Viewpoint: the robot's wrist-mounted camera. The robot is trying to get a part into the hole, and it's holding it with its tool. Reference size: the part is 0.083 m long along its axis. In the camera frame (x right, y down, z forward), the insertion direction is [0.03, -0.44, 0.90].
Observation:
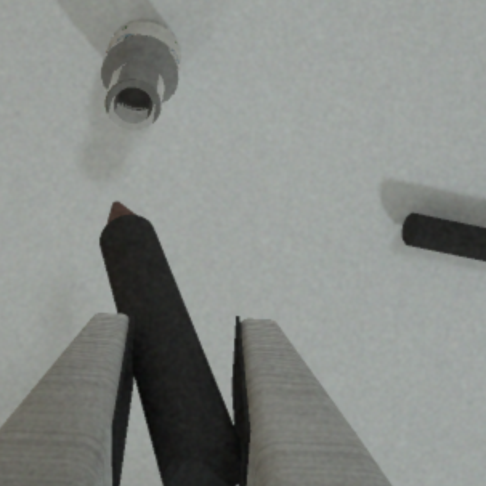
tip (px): [116, 204]
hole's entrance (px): [133, 105]
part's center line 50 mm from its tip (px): [159, 334]
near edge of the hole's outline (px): [136, 87]
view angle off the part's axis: 31 degrees
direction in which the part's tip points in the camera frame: [-0.25, -0.42, 0.87]
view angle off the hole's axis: 24 degrees
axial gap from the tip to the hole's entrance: 44.5 mm
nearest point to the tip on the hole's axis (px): [116, 176]
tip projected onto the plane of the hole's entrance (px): [132, 130]

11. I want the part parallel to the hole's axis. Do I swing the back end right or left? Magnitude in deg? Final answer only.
left, 15 degrees

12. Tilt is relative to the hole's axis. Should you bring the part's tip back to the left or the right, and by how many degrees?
The right, 15°

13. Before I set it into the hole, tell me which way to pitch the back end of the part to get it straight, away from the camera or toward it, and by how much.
Away from the camera by 4°

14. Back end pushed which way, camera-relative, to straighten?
Away from the camera.

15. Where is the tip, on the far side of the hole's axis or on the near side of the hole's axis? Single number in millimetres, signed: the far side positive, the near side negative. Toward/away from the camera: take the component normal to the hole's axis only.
8.2

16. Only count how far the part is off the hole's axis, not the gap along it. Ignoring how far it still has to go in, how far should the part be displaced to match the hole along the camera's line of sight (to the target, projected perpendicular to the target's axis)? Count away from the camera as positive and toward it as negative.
-8.2 mm
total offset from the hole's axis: 8.3 mm
